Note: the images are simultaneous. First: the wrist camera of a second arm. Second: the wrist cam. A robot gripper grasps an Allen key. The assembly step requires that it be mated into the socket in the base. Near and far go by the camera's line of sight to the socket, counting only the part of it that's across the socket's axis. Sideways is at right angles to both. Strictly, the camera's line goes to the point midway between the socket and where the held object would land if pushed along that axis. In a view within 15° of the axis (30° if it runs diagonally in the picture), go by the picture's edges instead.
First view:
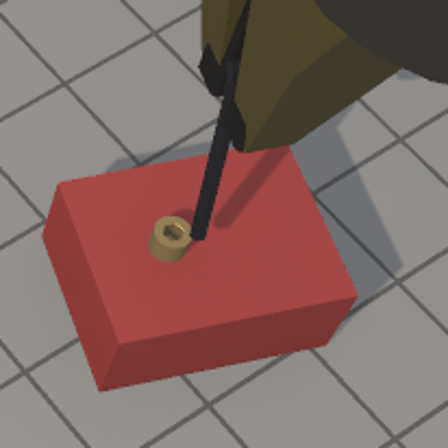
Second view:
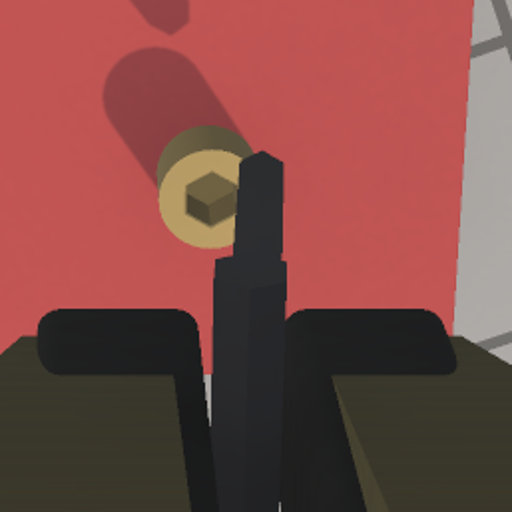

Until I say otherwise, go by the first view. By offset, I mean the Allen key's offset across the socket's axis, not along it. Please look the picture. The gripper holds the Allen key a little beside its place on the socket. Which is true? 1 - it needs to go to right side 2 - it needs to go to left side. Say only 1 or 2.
2

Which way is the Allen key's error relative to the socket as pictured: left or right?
Right

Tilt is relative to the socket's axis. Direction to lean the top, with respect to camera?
Toward the camera.

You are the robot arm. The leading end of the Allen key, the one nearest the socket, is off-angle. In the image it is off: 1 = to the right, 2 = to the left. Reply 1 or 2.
1

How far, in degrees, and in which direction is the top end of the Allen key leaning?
6.4° to the left
